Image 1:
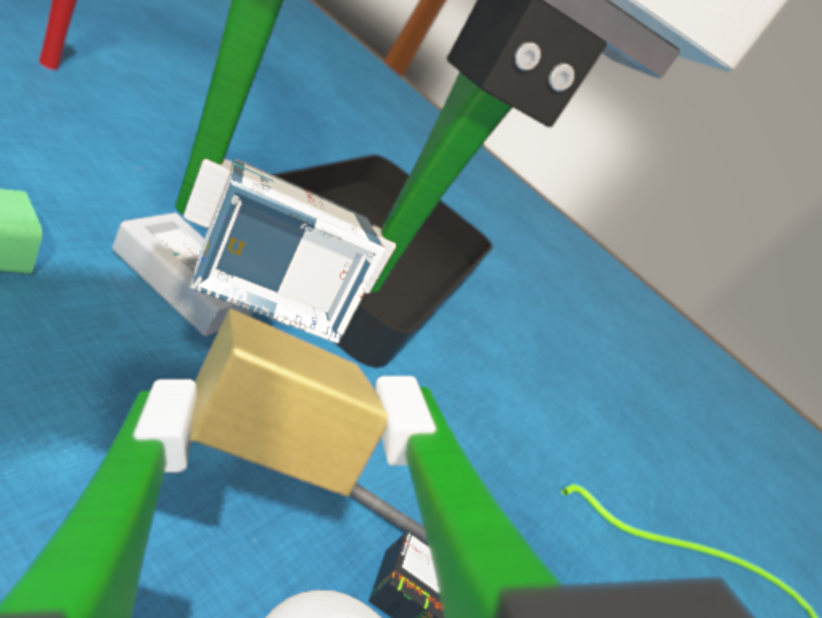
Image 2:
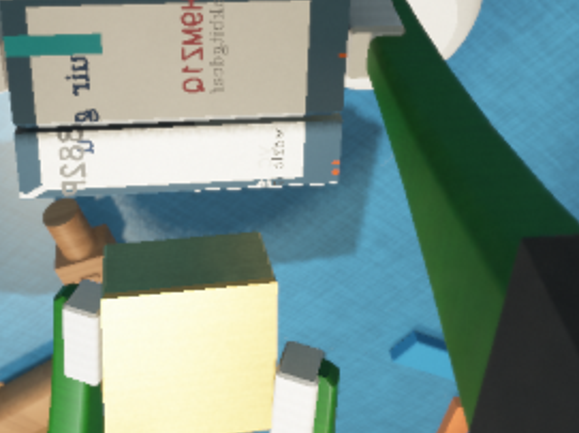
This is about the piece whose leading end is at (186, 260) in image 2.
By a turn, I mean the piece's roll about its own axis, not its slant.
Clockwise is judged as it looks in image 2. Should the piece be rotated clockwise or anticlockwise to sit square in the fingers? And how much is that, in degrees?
clockwise, 27 degrees

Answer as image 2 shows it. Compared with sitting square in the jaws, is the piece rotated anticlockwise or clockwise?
anticlockwise

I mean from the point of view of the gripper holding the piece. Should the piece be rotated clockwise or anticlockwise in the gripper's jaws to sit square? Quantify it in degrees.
anticlockwise, 27 degrees

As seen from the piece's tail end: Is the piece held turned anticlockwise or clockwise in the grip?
clockwise
